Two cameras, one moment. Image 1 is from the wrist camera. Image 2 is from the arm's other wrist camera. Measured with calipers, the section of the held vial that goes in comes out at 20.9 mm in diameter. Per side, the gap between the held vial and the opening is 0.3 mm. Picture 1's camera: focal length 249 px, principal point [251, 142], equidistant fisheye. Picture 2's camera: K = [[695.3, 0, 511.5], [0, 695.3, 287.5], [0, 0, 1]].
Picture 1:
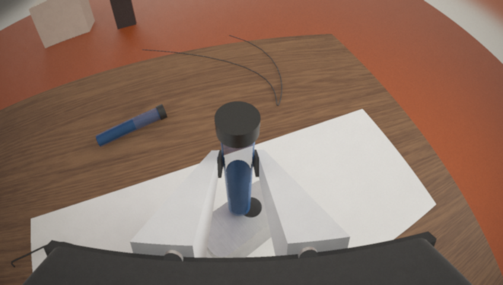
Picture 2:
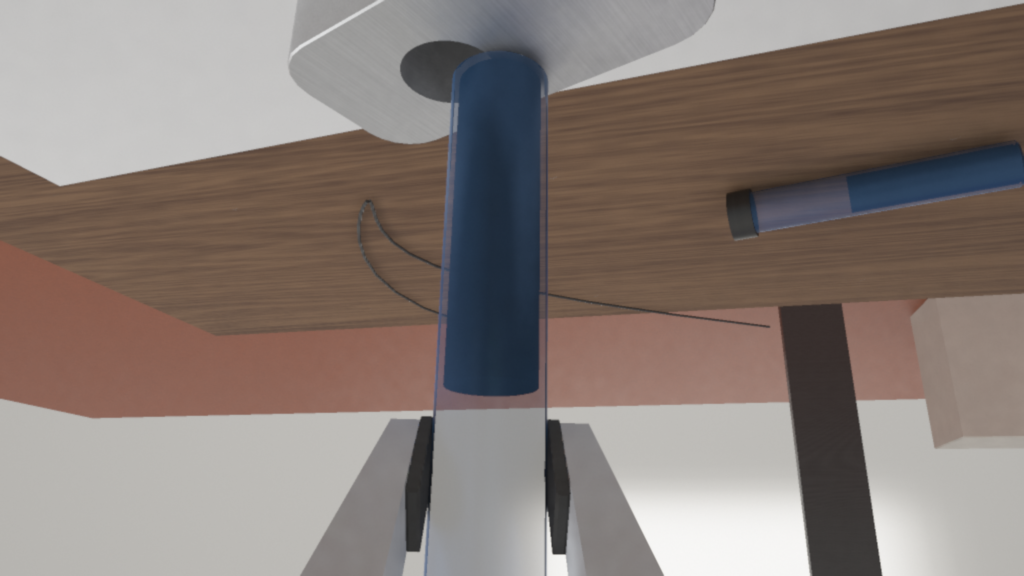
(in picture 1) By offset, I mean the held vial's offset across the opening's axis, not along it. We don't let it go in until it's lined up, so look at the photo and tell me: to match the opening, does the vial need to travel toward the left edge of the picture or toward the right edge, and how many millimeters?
Toward the right edge, 11.1 mm
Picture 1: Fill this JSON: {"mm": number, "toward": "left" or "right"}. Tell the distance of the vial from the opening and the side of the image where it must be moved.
{"mm": 11.1, "toward": "right"}
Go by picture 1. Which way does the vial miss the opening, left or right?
left
